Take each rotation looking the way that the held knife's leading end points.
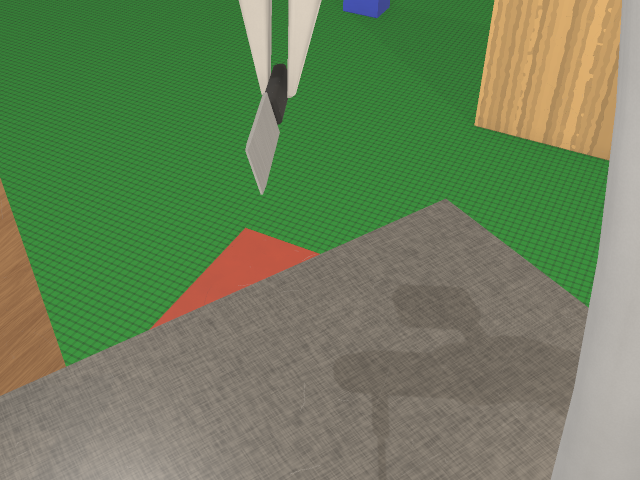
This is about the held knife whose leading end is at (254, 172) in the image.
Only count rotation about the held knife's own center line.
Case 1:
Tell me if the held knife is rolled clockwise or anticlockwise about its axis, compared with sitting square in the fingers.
clockwise

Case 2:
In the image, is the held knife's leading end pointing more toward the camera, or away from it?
toward

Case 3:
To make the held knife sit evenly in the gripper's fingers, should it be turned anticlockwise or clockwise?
anticlockwise
